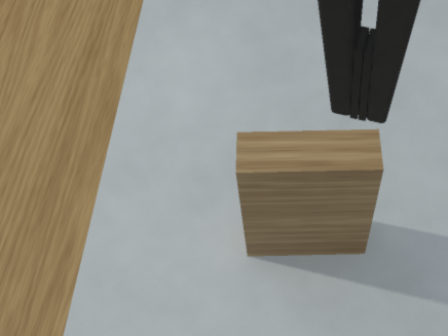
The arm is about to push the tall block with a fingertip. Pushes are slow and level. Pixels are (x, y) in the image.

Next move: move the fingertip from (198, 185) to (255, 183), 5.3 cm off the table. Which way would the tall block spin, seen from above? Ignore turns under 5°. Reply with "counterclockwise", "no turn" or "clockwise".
no turn

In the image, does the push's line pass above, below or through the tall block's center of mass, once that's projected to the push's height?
Through it

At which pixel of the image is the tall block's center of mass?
(306, 198)

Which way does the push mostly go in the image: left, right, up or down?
right
